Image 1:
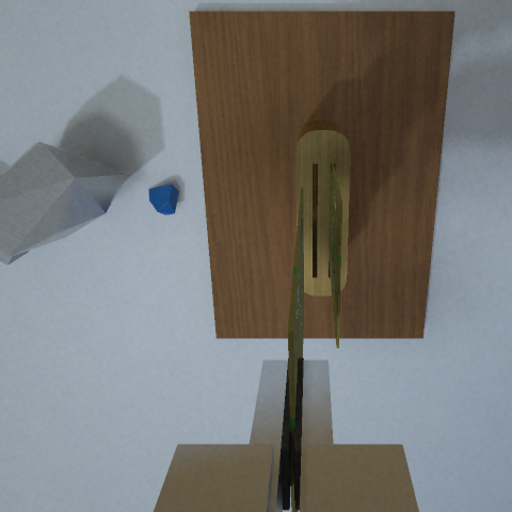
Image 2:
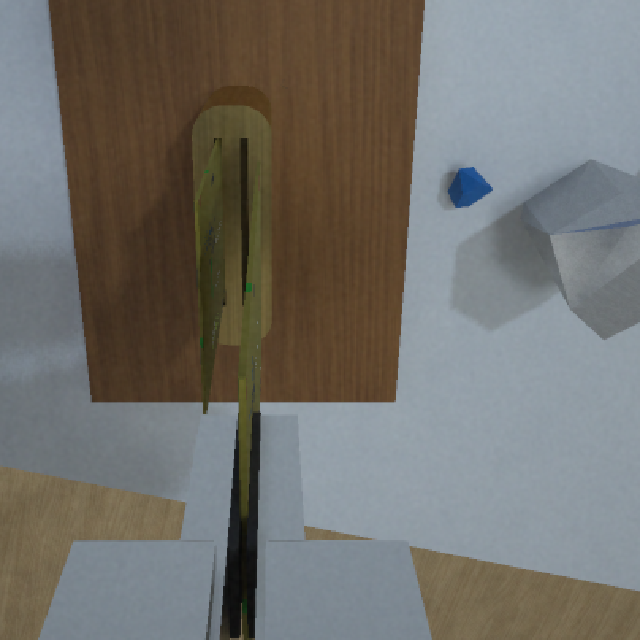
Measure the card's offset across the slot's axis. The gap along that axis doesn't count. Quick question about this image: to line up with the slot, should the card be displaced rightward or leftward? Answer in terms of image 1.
It should be displaced rightward.
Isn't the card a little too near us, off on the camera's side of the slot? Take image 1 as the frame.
No
